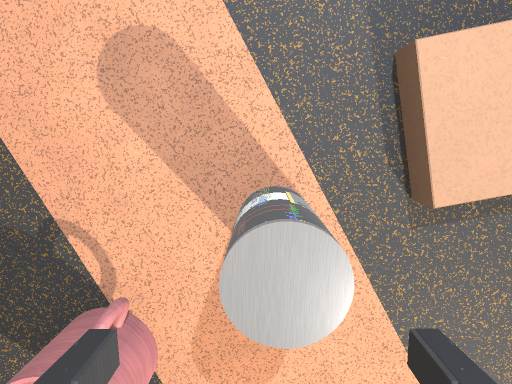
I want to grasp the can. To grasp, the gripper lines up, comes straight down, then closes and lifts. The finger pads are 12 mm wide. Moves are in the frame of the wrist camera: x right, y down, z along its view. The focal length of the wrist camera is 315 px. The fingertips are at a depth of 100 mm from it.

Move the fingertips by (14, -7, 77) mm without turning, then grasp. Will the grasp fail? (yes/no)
no
